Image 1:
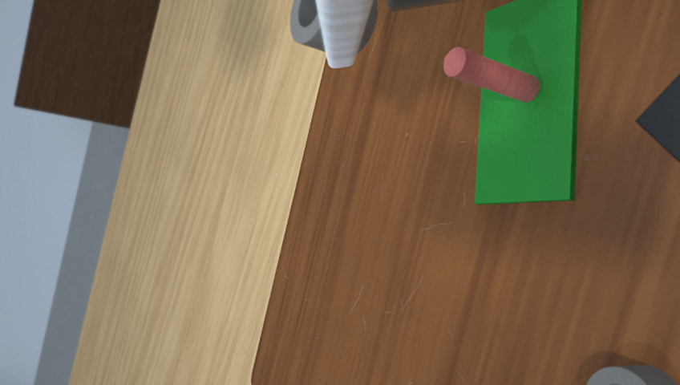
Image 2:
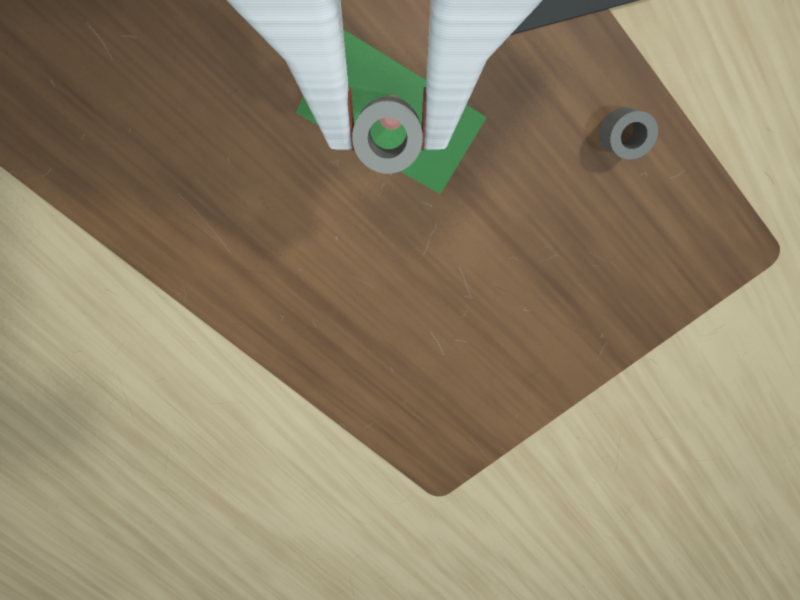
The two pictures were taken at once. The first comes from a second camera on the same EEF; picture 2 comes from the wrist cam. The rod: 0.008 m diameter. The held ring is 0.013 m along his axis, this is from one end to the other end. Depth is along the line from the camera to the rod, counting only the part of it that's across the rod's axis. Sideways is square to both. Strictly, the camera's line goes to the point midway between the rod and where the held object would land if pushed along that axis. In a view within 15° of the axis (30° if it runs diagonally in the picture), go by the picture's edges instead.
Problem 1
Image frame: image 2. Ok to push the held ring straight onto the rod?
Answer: Yes. It's lined up and straight, so push it straight on.
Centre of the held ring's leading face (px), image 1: [355, 22]
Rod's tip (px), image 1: [449, 60]
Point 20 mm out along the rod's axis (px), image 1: [392, 39]
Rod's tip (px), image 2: [391, 117]
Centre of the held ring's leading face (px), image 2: [388, 130]
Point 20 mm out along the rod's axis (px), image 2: [390, 126]
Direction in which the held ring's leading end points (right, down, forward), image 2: [0.00, -0.43, 0.90]
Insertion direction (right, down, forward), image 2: [0.00, -0.43, 0.90]
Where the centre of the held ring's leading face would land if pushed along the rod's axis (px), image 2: [390, 115]
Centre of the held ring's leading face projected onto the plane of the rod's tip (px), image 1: [450, 57]
